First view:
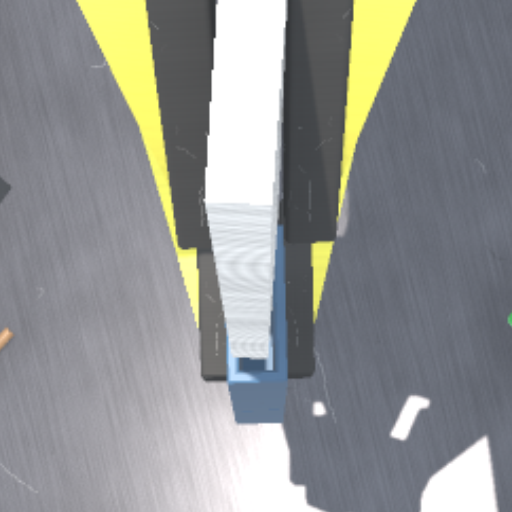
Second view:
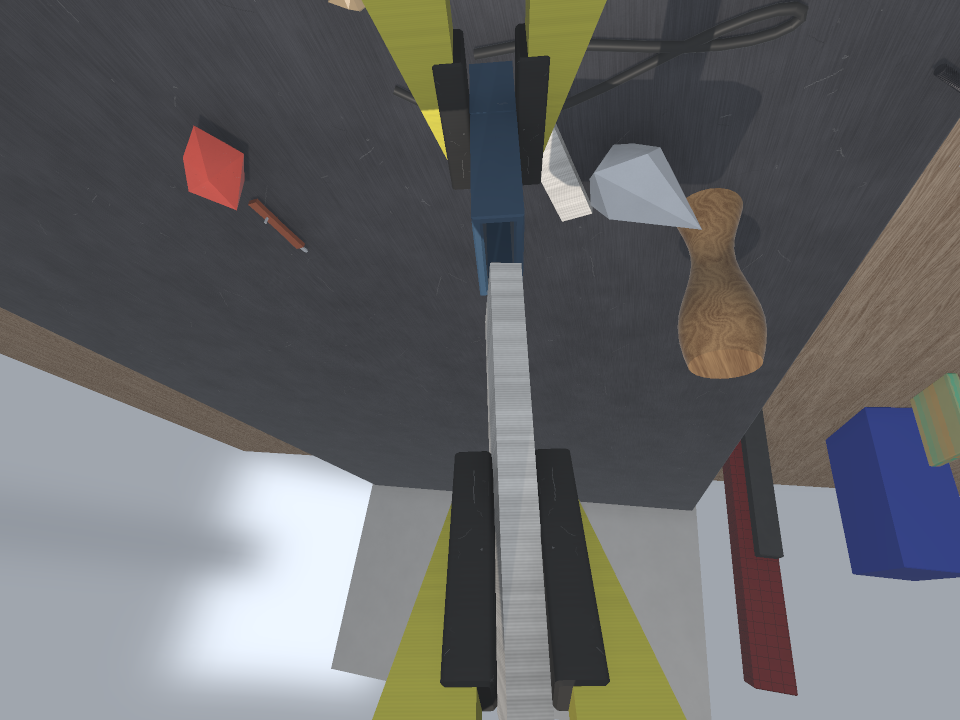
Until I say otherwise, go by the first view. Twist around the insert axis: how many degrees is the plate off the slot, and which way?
6°, clockwise
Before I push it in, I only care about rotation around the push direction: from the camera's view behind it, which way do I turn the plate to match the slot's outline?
Counterclockwise
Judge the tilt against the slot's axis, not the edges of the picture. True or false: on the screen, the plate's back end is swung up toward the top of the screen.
False
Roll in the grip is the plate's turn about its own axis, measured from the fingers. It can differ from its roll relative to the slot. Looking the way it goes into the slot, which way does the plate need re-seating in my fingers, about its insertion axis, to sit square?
Counterclockwise
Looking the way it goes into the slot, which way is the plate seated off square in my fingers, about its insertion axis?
Clockwise
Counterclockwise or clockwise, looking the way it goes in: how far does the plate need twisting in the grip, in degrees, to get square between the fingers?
counterclockwise, 6 degrees
